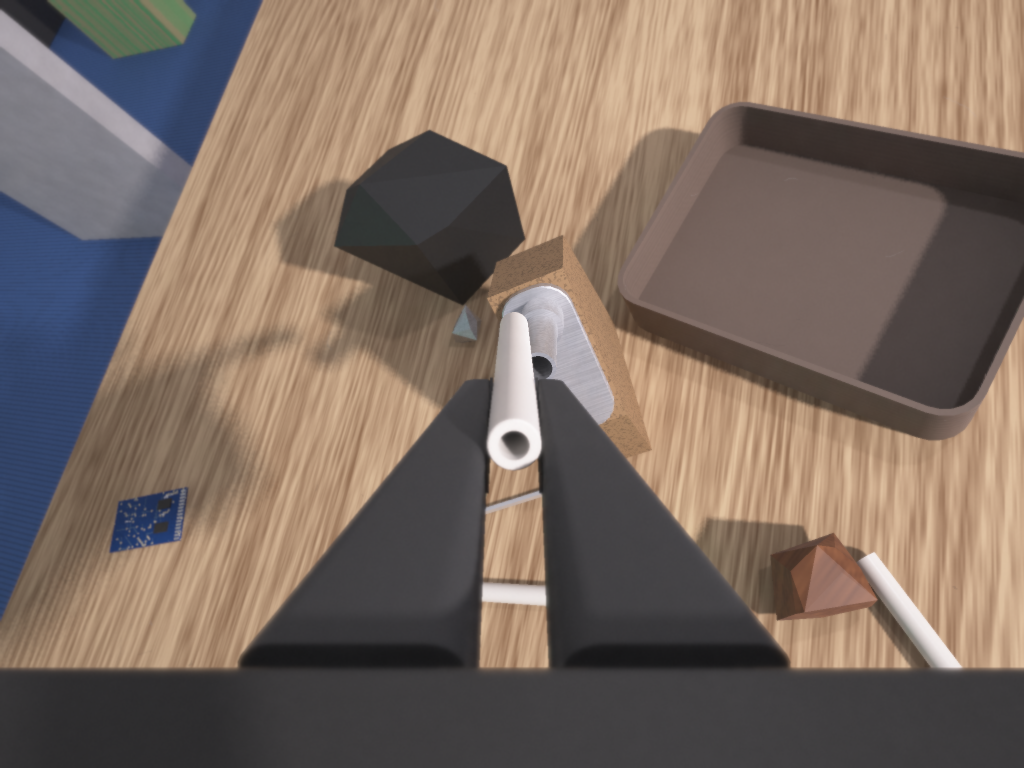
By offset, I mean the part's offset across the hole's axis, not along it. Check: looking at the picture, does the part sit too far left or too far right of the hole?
Too far left

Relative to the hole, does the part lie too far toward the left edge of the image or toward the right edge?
It lies too far toward the left edge.

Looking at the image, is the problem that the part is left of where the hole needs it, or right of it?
It's left of it.

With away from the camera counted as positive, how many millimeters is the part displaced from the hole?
-14.2 mm

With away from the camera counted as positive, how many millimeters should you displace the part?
14.2 mm

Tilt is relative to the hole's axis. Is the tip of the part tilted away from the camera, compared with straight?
Yes

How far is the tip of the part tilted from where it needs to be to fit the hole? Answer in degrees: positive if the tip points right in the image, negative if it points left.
-2°

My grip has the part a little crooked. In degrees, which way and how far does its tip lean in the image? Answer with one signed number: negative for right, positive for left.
2°
